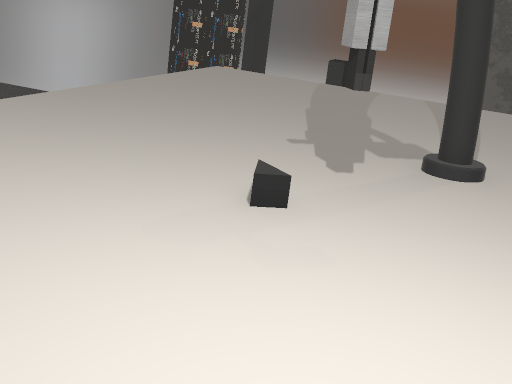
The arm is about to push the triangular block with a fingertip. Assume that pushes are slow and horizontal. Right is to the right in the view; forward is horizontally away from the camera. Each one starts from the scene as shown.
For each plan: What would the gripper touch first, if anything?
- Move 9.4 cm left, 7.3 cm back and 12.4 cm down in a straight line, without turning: The triangular block
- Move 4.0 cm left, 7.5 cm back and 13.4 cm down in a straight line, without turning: The table
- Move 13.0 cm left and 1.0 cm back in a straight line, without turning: Nothing
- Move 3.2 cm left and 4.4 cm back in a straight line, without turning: Nothing
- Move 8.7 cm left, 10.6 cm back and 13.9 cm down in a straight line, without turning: The triangular block
